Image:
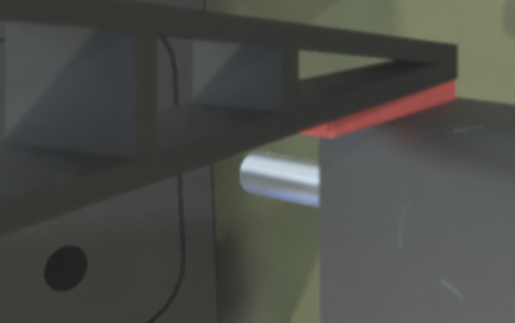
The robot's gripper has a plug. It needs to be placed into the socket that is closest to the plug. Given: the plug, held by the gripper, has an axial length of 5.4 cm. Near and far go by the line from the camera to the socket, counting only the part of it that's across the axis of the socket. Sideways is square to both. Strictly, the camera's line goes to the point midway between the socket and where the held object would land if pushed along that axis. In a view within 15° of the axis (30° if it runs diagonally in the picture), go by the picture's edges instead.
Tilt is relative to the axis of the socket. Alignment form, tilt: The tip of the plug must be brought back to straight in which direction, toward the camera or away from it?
The tip must be brought back 5° away from the camera.
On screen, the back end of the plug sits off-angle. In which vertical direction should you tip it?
Down
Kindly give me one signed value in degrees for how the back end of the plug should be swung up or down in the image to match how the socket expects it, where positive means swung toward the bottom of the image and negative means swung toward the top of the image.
+4°
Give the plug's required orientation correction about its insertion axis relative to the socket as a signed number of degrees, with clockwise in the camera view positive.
-3°
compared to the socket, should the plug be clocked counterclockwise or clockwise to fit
counterclockwise
